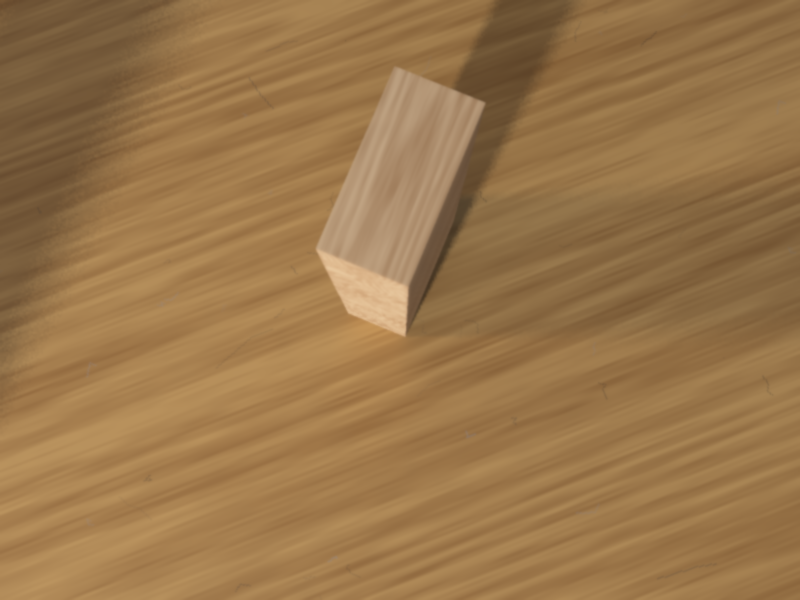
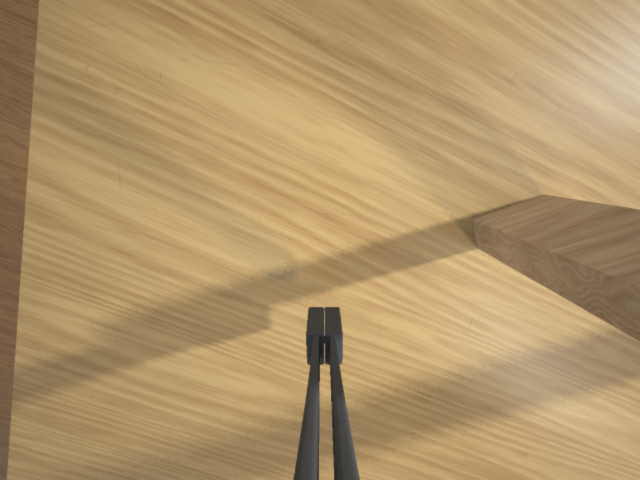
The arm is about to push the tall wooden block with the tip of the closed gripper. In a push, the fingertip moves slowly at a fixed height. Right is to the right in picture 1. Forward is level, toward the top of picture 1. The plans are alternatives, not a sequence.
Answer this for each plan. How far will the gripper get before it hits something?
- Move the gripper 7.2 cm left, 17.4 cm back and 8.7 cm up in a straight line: About 9.4 cm
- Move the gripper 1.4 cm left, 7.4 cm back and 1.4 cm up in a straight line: All the way
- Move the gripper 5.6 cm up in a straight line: All the way
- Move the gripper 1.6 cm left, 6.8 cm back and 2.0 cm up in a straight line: All the way
